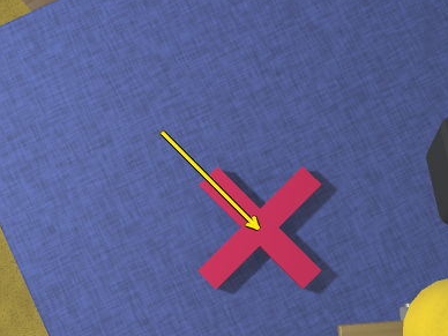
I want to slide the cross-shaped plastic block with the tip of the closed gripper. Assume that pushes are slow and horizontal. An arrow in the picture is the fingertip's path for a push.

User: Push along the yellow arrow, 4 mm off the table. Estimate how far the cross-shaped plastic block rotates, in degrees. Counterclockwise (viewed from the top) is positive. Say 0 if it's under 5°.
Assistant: 0
